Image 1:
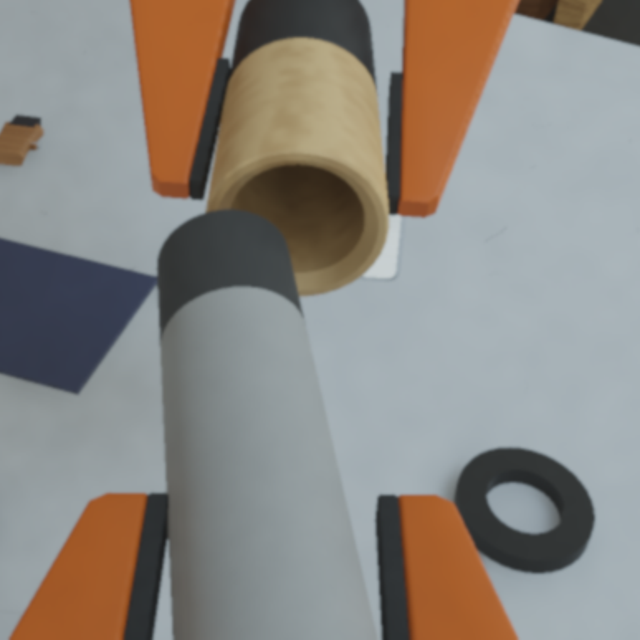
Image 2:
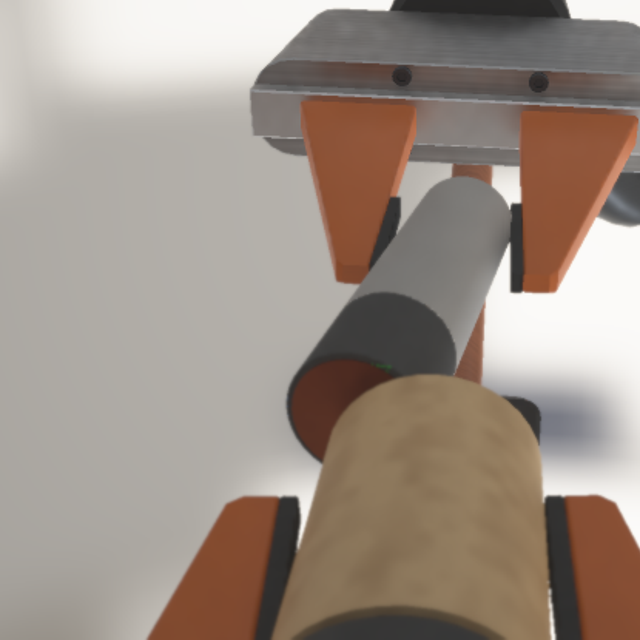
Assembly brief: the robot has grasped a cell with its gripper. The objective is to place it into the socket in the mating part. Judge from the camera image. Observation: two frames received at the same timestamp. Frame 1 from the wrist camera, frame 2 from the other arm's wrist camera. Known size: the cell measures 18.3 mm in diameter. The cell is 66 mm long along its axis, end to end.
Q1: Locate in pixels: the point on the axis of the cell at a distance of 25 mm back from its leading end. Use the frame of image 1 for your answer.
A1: (241, 393)

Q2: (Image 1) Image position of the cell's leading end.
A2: (223, 261)

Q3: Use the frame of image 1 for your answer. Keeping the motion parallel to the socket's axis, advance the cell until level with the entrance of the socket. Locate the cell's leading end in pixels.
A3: (225, 247)

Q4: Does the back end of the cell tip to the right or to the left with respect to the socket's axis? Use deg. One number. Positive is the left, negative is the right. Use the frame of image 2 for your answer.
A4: -10

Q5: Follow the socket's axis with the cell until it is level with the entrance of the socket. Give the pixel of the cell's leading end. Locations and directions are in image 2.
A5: (350, 434)

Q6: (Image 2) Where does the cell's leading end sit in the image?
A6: (354, 418)

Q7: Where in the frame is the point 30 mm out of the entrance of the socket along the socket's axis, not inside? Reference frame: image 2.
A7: (448, 336)

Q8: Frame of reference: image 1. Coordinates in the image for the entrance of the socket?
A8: (297, 228)

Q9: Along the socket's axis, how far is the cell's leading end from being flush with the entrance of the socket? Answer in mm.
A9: 3 mm

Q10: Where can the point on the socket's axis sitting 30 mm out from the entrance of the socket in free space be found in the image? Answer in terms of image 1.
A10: (290, 387)

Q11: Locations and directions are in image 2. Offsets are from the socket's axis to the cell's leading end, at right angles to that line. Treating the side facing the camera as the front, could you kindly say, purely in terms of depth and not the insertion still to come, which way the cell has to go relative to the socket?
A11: Toward the back

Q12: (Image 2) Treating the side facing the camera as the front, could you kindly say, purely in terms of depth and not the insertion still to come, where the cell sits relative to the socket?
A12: In front of it

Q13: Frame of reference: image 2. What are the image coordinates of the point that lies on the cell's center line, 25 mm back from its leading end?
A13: (409, 322)

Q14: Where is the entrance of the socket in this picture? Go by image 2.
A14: (434, 464)

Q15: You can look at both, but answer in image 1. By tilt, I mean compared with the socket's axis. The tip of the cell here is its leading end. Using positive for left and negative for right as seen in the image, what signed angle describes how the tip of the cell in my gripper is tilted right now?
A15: 10°

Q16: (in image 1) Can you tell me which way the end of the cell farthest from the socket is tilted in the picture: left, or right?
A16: Right
